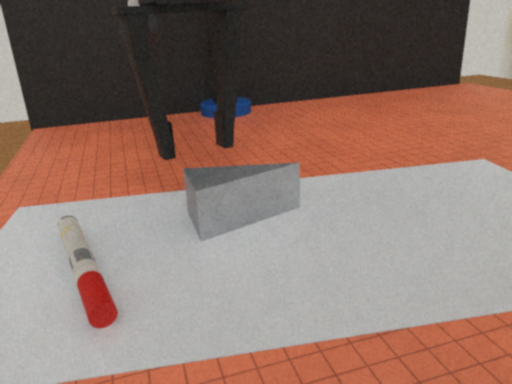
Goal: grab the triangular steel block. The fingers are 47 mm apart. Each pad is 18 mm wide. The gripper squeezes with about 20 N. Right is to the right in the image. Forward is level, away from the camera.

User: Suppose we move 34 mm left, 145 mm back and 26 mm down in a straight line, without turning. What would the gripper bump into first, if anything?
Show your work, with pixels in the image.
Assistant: Path of the gripper's tip: (197, 151) to (120, 258)
Height above the table: 48 mm to 22 mm
After 37 mm, a finger hits the triangular steel block at (212, 166).
Answer: The triangular steel block
